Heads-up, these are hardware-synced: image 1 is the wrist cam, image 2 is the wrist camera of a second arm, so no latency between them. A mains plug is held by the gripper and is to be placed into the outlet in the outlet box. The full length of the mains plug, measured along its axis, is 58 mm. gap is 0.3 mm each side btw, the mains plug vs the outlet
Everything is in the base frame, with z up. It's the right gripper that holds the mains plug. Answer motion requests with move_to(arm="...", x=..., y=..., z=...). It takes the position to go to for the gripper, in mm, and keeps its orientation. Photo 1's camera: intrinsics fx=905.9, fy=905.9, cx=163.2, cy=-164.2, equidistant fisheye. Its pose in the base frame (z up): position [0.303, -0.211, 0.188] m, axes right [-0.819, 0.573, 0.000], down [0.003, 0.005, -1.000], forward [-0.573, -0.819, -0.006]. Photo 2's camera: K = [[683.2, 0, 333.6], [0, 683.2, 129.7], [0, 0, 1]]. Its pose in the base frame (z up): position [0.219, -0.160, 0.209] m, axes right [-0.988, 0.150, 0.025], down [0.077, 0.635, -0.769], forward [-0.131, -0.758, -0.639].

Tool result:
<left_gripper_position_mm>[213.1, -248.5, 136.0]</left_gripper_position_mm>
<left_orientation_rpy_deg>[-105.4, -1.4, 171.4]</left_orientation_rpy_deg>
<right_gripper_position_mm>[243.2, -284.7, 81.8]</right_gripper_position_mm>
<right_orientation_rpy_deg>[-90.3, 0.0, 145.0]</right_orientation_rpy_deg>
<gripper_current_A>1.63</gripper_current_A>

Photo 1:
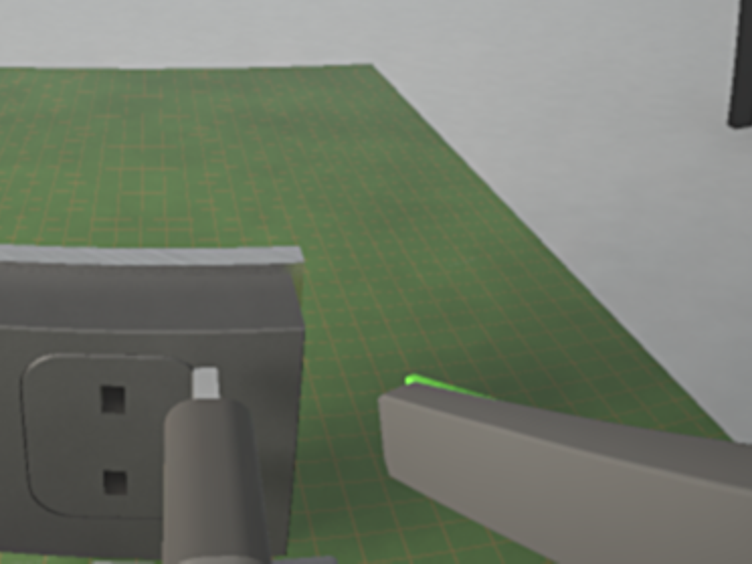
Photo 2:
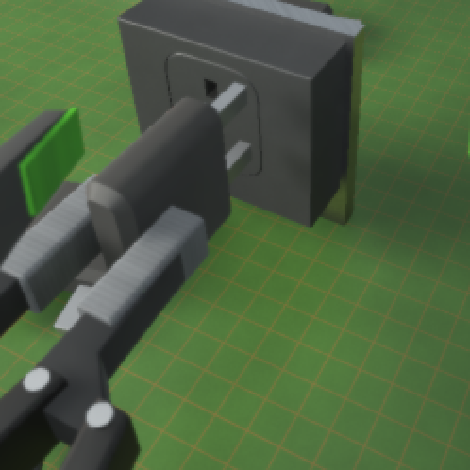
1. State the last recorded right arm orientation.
[-90.3, 0.0, 145.0]
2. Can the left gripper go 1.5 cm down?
move_to(arm="left", x=213.1, y=-248.5, z=121.0)
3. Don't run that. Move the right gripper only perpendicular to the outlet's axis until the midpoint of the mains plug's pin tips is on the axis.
move_to(arm="right", x=256.9, y=-294.3, z=71.9)
